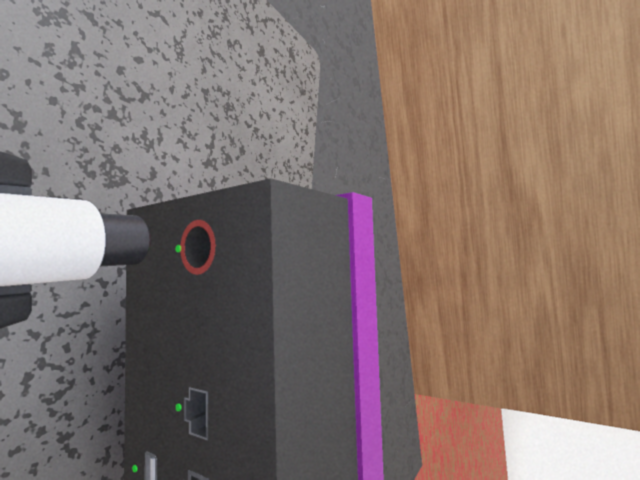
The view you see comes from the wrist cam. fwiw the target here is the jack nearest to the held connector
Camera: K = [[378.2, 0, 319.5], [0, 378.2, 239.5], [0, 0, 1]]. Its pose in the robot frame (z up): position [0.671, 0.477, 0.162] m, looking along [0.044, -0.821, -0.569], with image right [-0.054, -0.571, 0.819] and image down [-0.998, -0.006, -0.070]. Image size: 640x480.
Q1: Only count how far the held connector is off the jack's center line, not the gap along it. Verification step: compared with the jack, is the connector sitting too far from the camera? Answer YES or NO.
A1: NO

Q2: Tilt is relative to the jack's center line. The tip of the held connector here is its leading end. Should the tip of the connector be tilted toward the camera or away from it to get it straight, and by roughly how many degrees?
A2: Toward the camera, 4°

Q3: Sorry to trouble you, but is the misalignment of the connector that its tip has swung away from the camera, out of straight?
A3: Yes

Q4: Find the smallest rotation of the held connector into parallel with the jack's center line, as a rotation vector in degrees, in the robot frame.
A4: [-4, 0, -3]

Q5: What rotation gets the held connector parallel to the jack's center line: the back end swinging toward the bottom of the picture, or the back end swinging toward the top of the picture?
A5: Up

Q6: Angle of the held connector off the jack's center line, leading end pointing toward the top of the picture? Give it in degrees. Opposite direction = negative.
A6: 3

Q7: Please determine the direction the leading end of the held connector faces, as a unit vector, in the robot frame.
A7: [0.01, -1.00, -0.07]

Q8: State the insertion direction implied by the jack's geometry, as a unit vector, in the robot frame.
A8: [-0.04, -1.00, 0.00]

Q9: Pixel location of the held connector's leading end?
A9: [140, 240]

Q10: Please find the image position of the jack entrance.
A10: [197, 247]

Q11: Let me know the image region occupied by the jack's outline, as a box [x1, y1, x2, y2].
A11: [184, 226, 210, 268]

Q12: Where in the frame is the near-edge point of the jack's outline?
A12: [211, 247]

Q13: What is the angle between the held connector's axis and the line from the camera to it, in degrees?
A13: 56

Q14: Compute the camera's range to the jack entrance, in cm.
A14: 11.9 cm

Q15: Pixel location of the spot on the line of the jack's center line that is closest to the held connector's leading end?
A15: [133, 244]

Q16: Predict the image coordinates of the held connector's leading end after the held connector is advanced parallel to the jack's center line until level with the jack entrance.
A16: [204, 243]

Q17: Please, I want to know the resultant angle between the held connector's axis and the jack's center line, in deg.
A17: 5
